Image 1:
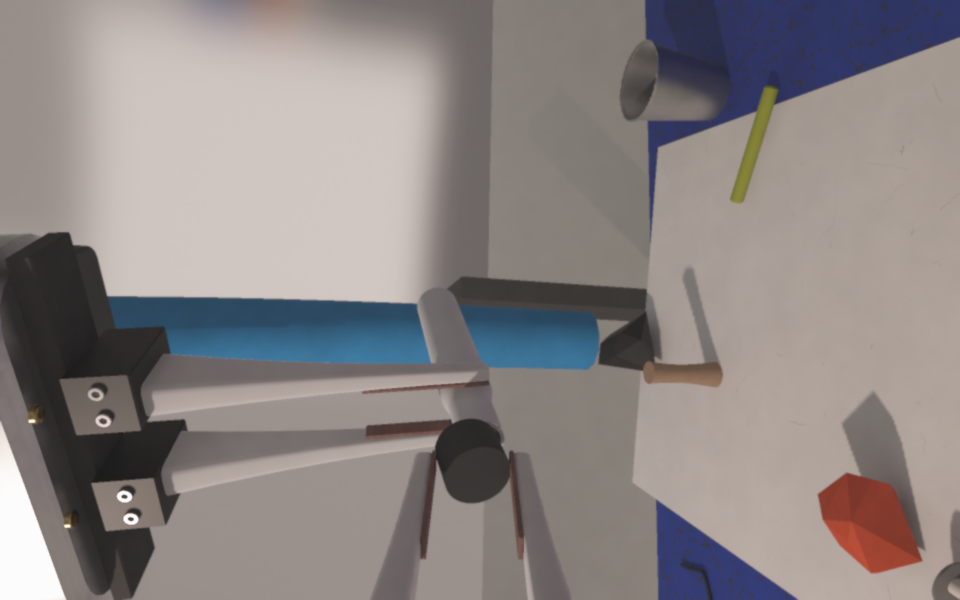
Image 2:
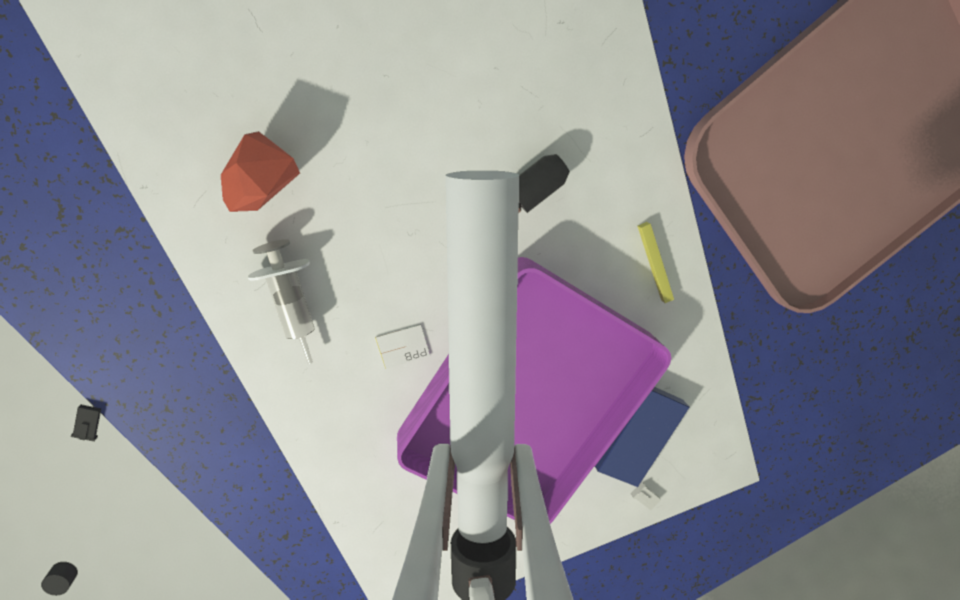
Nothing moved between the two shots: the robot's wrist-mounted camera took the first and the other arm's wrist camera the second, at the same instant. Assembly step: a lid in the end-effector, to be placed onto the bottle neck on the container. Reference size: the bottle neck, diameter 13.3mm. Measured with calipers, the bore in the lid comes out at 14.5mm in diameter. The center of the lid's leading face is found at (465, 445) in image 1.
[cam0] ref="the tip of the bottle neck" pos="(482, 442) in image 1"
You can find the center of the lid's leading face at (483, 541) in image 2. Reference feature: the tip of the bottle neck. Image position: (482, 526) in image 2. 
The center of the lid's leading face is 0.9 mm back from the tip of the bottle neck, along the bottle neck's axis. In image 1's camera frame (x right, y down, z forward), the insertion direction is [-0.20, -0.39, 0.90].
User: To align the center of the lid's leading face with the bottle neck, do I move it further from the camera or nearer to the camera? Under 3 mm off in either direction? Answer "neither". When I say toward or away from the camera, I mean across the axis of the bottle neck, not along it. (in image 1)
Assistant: neither

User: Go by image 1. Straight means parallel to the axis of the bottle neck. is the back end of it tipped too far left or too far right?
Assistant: right

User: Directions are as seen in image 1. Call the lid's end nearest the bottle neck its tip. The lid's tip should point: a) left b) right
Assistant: b
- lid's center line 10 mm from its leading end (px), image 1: (474, 467)
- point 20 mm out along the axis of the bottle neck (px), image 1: (497, 489)
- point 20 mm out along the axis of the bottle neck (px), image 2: (482, 585)
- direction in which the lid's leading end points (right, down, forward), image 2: [-0.01, -0.92, -0.38]
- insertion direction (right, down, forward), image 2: [0.00, -0.95, -0.32]
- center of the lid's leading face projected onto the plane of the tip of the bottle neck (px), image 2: (483, 538)
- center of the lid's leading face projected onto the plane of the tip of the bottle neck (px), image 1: (465, 443)

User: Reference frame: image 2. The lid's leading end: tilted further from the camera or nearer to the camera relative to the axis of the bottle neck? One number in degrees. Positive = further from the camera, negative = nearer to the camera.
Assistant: -4

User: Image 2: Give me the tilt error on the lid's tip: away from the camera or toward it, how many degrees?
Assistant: Toward the camera, 4°
